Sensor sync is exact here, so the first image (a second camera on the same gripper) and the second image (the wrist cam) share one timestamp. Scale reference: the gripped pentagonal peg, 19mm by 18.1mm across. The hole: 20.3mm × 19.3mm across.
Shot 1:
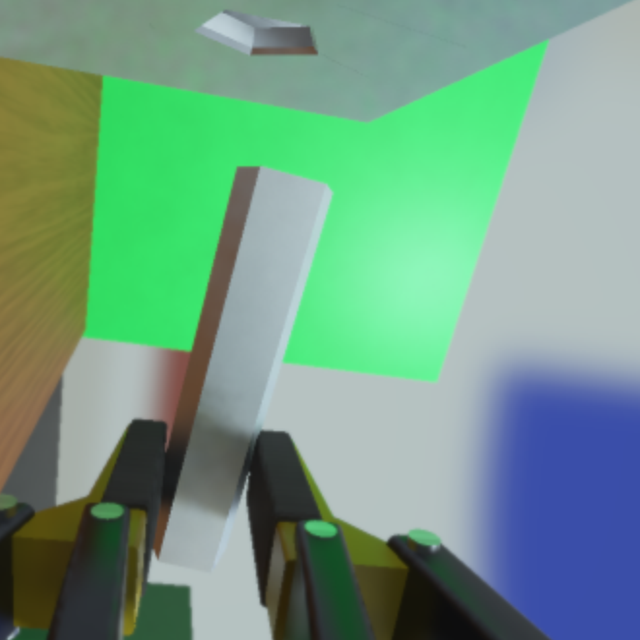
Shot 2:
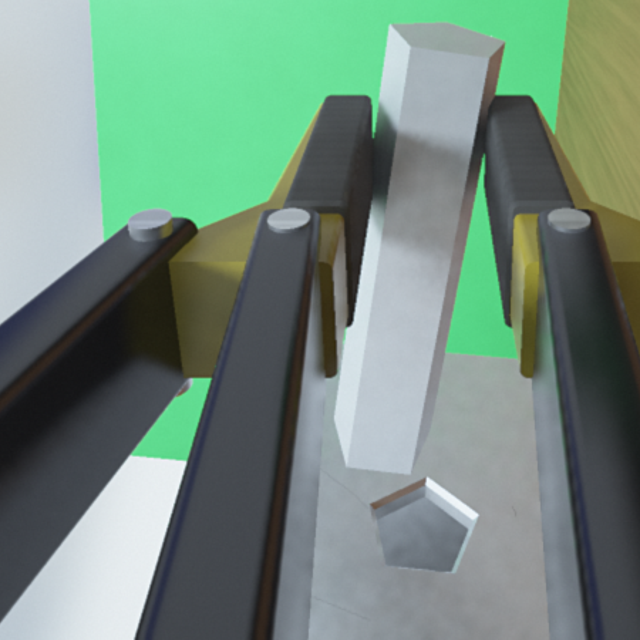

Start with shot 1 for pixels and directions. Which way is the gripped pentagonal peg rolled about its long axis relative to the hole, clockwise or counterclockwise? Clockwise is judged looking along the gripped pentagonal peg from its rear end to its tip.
Counterclockwise
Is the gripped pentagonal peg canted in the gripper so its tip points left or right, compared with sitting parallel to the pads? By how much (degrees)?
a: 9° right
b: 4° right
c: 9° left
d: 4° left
a
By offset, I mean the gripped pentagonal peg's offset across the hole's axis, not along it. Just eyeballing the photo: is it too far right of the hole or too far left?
It's too far right.
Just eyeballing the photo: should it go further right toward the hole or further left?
It should go further left.
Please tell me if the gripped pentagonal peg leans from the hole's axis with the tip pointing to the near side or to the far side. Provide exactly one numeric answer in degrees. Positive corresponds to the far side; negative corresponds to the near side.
+1
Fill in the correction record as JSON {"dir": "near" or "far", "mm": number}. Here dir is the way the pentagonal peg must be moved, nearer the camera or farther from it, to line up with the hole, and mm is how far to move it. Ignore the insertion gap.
{"dir": "near", "mm": 1.5}
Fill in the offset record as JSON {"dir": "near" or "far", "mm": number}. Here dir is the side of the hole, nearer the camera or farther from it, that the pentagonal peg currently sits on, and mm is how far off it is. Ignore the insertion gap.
{"dir": "far", "mm": 1.5}
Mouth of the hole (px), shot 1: (259, 36)
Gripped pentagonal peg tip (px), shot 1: (287, 178)
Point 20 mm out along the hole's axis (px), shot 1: (240, 163)
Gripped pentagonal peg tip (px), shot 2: (381, 436)
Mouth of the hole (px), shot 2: (422, 525)
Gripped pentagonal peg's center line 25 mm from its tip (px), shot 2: (399, 329)
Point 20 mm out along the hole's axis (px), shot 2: (427, 446)
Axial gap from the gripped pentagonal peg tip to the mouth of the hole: 21.2 mm
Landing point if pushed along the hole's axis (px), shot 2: (378, 519)
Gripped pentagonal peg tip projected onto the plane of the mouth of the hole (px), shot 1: (310, 47)
